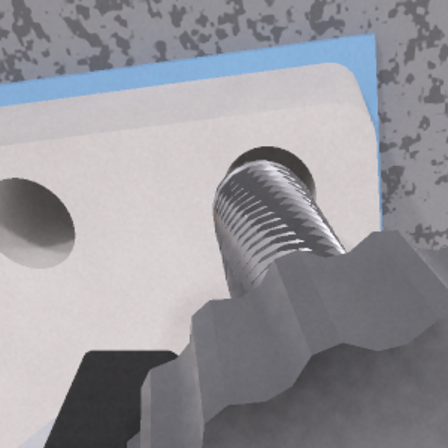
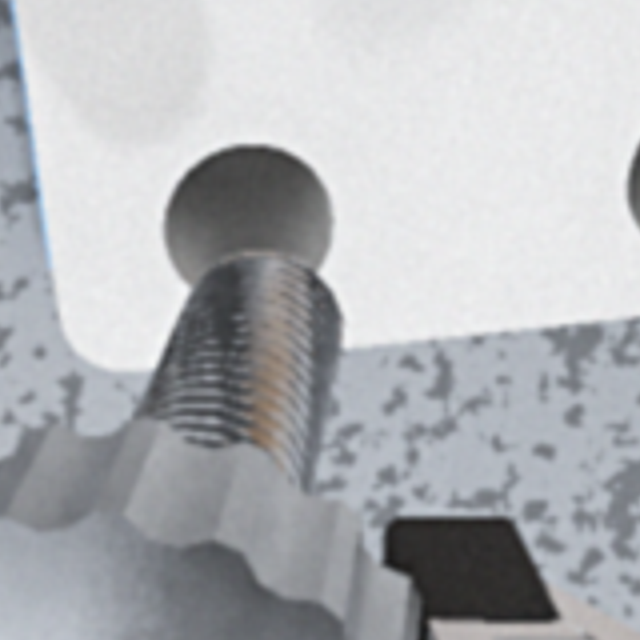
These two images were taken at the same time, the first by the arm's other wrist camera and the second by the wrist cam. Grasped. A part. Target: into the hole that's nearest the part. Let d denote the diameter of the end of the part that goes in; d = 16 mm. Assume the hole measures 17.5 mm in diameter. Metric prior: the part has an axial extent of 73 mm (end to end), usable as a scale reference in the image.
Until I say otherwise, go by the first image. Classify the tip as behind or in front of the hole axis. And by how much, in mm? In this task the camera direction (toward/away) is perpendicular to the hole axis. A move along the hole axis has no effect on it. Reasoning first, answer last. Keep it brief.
The first image: tip at (261, 210), hole at (269, 196)
The second image: tip at (263, 328), hole at (248, 228)
Let g be the gap along the axis, d the offset away from the first image's camera, and s the offset to the right in the first image
s ≈ -1.0 mm
In the first image it looks 2.3 mm out along the axis: 0.31 g + 0.95 d + 0.01 s = 2.3
In the second image it looks 9.3 mm out along the axis: 0.34 g - 0.87 d - 0.37 s = 9.3
Solving: g = 17.7 mm, d = -3.3 mm
Answer: 3.3 mm in front

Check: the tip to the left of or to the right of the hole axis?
left
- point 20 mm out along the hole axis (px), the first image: (263, 236)
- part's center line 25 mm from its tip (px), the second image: (224, 444)
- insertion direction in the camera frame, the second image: [0.00, -0.52, 0.85]
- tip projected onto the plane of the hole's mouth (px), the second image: (251, 260)
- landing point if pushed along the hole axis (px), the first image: (266, 177)
